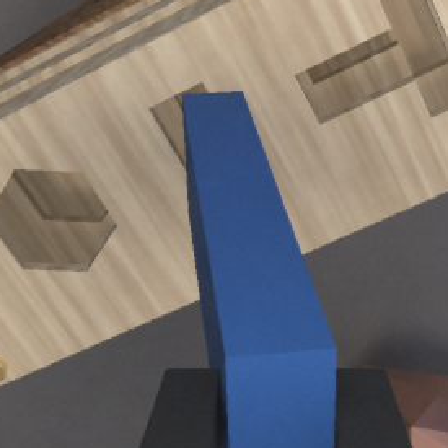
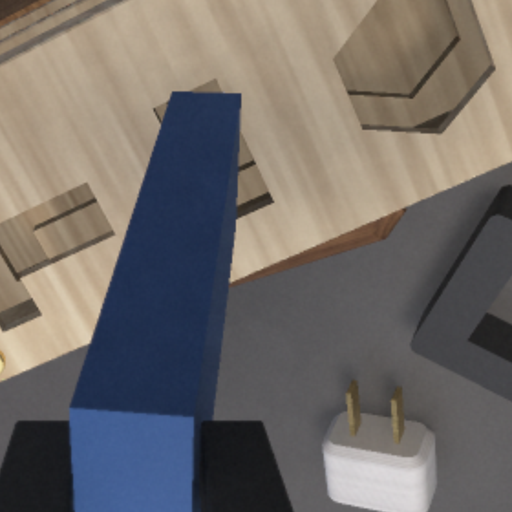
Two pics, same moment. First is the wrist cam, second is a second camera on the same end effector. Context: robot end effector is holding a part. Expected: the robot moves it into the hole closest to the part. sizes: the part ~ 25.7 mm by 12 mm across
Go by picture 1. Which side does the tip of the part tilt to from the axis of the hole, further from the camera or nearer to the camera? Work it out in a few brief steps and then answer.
Tip at (214, 153)
50 mm back along its center line: (240, 266)
If it were straight, that would be at (203, 283)
The difference has a component of 19.3 px nearer to the camera
At about 5.44 px/mm, that's 19.3 / 5.44 = 3.5 mm
Its rear end leans asin(3.5 / 50) = 4° that way, so its tip points further from the camera
=> Further
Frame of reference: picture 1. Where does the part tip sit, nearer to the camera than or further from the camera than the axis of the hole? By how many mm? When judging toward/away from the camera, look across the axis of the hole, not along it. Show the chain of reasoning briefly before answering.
Picture 1: tip at (214, 153), hole at (206, 148)
Picture 2: tip at (204, 161), hole at (214, 156)
Let g be the gap along the axis, d the offset away from picture 1's camera, and s the offset to the right in picture 1
s ≈ 1.8 mm
In picture 1 it looks 0.8 mm out along the axis: 0.4 g + 0.91 d - 0.01 s = 0.8
In picture 2 it looks 0.6 mm out along the axis: 0.33 g - 0.9 d - 0.28 s = 0.6
Solving: g = 2.6 mm, d = -0.3 mm
=> 0.3 mm nearer
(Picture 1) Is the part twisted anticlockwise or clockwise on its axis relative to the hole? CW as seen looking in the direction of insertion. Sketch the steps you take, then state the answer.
Across its tip, its midline runs from (185, 155) to (244, 152)
Matched to the hole, that would run from (188, 167) to (240, 139)
So it's rolled about 26° clockwise
=> Clockwise
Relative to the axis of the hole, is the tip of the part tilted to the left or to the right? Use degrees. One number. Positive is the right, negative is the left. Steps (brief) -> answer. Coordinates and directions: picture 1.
Tip at (214, 153)
50 mm back along its center line: (240, 266)
If it were straight, that would be at (203, 283)
The difference has a component of 34.8 px to the right
At about 6.37 px/mm, that's 34.8 / 6.37 = 5.5 mm
Its rear end leans asin(5.5 / 50) = 6° that way, so its tip points to the left
=> -6
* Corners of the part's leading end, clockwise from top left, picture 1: (181, 94), (242, 91), (245, 209), (188, 213)
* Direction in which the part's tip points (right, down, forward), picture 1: [-0.11, -0.45, 0.89]
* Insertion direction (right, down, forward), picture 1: [0.00, -0.50, 0.86]
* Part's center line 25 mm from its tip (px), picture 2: (192, 221)
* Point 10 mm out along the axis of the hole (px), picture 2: (217, 175)
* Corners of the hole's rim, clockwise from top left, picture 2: (152, 108), (215, 78), (274, 202), (213, 229)
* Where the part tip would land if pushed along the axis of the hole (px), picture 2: (204, 156)
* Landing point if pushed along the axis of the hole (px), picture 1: (215, 148)
